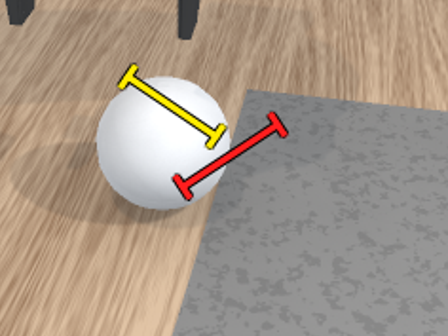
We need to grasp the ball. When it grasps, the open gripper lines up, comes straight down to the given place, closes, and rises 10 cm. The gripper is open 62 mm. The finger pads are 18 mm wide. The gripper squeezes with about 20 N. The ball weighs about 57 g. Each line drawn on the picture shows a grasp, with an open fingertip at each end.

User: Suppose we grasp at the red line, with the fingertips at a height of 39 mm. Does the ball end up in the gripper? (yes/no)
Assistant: no
